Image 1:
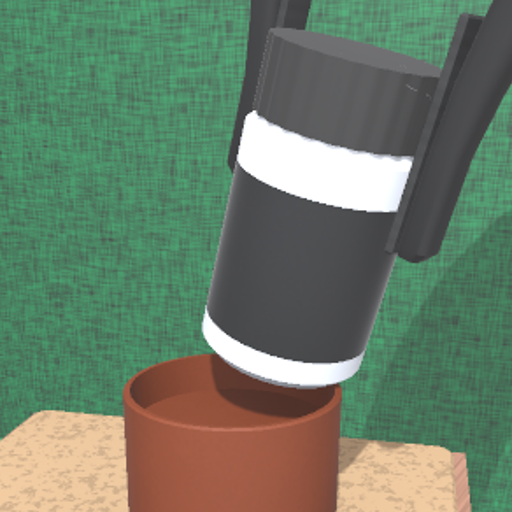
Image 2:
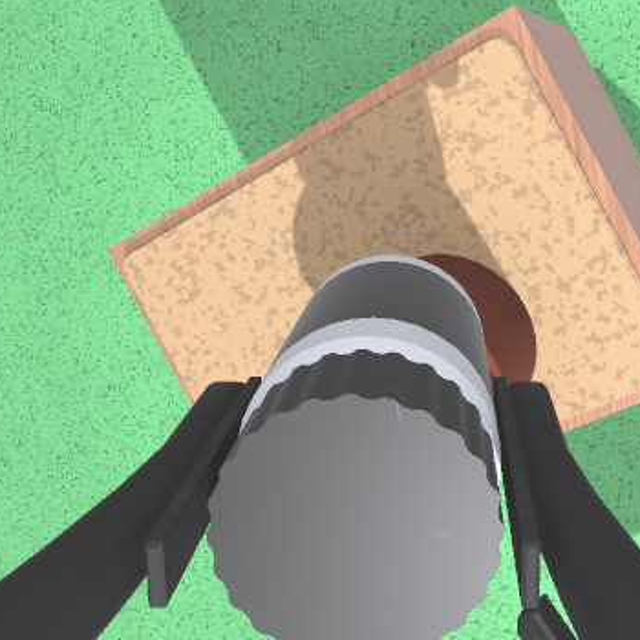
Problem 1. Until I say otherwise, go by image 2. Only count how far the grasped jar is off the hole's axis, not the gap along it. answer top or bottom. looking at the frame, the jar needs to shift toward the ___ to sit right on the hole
bottom

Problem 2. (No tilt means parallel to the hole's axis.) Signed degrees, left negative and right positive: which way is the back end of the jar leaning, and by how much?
+15.9°

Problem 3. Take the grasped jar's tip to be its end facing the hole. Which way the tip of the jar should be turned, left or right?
It should be turned to the right.

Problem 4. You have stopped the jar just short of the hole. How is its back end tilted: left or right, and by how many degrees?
Right, 15.9°
